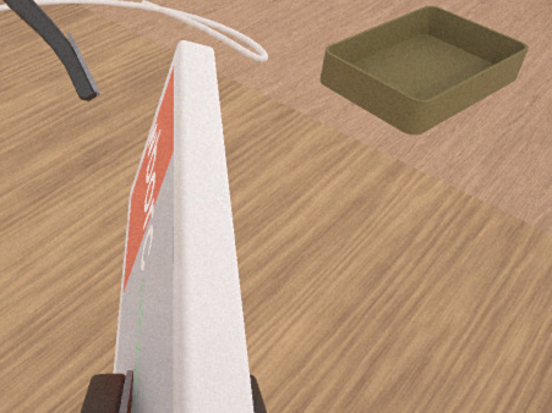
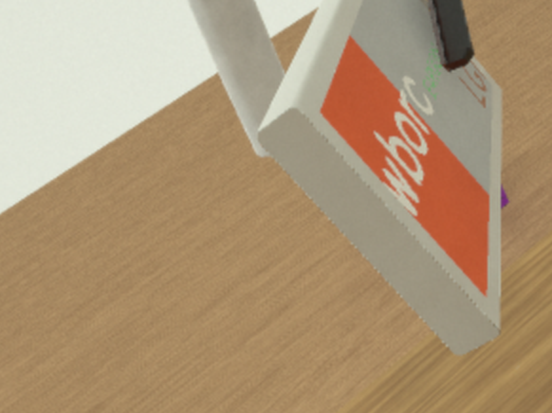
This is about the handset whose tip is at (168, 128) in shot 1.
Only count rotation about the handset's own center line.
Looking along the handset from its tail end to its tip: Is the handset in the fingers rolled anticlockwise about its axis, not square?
no
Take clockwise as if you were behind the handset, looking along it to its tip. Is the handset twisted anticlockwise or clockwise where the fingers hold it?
clockwise
